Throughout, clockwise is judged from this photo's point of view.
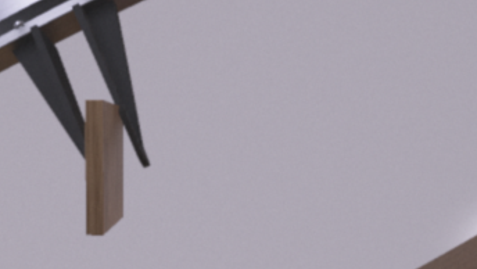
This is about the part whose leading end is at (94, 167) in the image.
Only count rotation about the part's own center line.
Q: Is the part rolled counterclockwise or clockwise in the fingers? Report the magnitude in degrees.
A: Clockwise, 25 degrees
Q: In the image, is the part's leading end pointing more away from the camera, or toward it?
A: Toward
